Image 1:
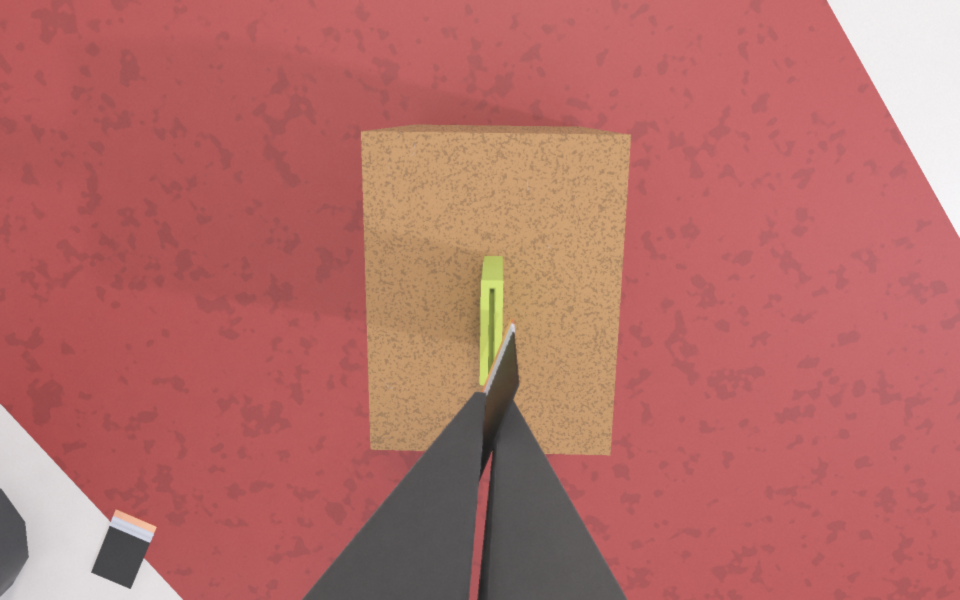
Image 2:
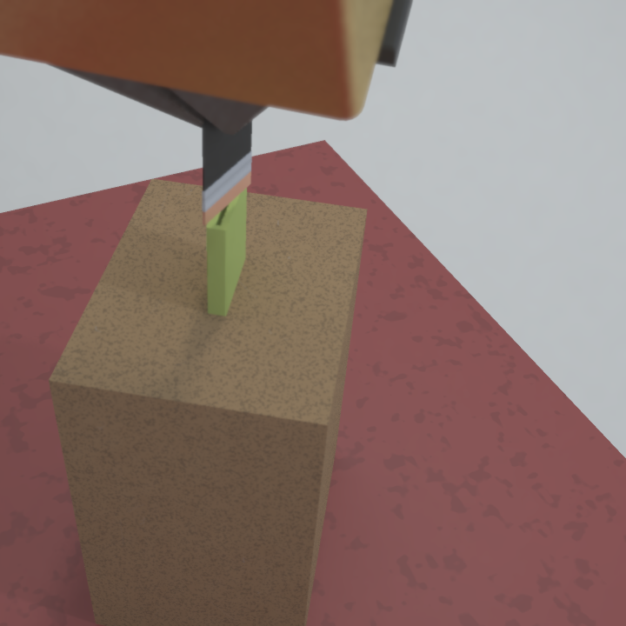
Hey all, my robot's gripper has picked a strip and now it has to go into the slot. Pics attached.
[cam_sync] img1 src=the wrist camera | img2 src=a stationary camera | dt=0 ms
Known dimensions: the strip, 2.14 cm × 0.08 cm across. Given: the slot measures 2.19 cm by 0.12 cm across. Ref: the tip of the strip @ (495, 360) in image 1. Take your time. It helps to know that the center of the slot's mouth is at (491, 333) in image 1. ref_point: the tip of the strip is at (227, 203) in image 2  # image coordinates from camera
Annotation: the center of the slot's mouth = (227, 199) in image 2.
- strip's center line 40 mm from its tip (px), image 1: (496, 435)
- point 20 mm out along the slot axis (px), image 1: (490, 362)
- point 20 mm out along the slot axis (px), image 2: (227, 132)
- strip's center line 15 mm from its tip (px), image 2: (228, 152)
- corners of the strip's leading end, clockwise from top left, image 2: (202, 224), (247, 183), (250, 184), (205, 225)
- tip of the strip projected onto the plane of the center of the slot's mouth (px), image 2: (227, 212)
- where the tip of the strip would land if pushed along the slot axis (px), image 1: (495, 356)

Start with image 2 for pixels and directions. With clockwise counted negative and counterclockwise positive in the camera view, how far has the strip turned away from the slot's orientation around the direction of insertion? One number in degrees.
-20°

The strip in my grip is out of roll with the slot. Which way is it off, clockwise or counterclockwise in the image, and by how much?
Clockwise, by 20°.

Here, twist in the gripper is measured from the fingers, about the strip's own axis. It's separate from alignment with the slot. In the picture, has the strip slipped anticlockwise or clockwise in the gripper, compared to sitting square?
clockwise

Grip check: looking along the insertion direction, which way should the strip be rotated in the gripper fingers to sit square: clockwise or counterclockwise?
Counterclockwise

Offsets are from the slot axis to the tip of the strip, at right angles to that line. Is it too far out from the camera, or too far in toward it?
Too far in toward the camera, 5.6 mm.

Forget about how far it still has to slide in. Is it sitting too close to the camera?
Yes

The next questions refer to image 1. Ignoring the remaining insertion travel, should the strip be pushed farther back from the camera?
No.

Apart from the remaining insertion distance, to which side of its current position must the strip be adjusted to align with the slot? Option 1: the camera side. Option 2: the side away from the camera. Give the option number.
1
